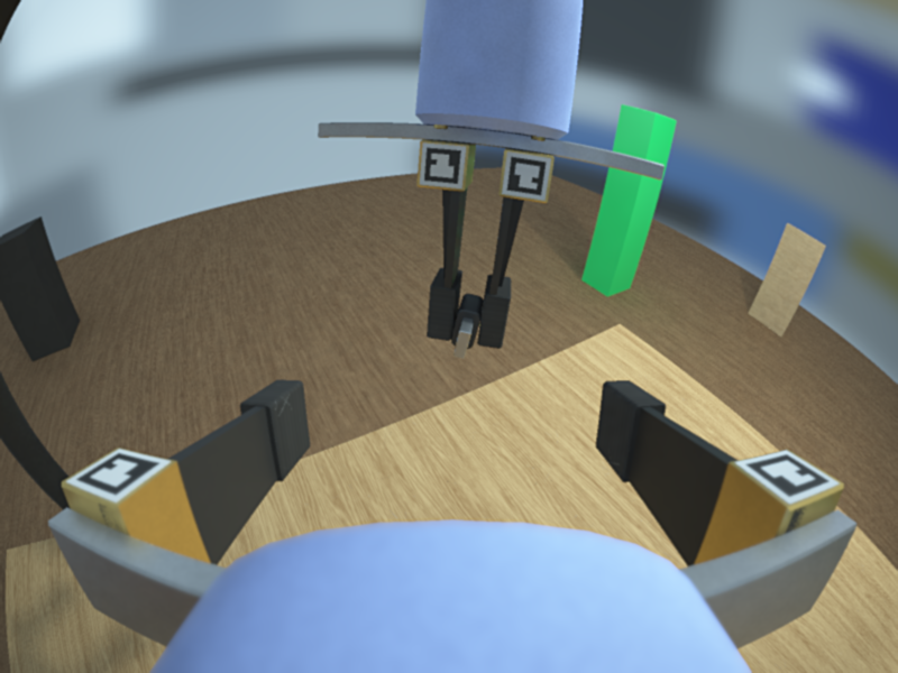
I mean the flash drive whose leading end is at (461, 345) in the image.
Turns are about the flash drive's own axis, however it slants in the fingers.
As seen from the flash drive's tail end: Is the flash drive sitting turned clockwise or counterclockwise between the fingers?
counterclockwise
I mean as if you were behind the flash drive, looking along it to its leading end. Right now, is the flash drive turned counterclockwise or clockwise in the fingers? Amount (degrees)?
counterclockwise, 6°
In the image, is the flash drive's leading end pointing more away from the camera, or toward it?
toward
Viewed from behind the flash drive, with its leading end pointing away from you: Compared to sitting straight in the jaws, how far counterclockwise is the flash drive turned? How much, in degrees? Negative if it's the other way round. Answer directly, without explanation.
6
